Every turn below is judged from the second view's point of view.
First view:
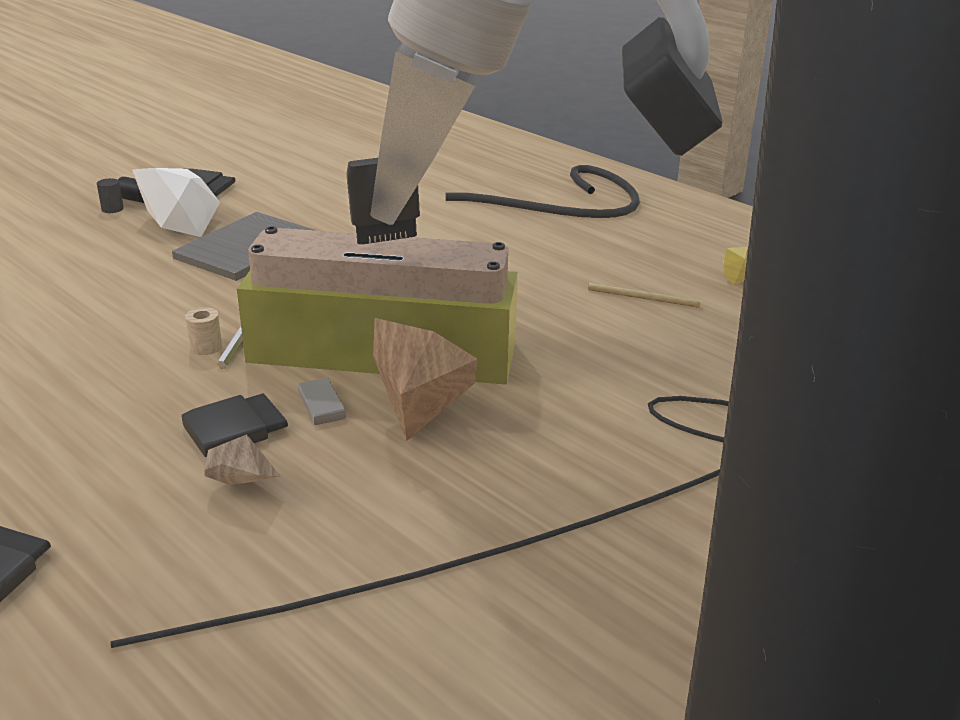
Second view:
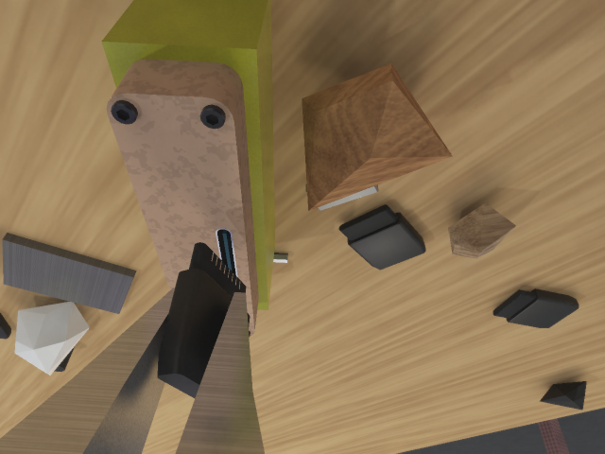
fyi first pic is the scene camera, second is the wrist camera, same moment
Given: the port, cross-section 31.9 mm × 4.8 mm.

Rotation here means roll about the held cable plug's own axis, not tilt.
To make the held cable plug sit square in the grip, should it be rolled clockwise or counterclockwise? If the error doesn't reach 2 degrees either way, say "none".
clockwise

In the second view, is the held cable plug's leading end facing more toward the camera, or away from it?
away

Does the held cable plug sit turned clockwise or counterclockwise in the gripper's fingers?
counterclockwise
